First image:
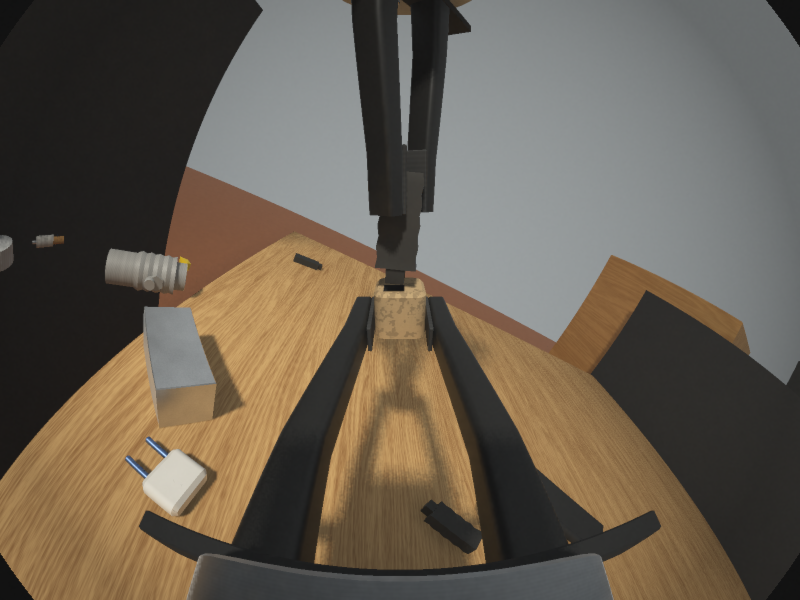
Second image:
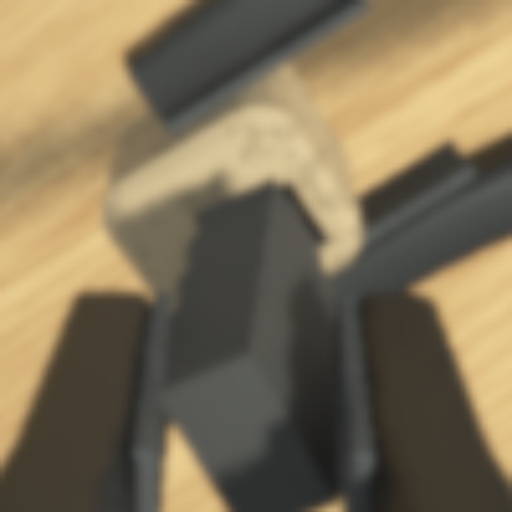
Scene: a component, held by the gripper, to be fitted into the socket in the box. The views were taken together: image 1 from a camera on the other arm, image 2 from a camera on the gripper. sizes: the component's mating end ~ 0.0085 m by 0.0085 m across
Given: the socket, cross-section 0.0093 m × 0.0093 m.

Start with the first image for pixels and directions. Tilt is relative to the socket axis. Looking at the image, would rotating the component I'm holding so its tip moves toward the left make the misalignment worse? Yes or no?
Yes
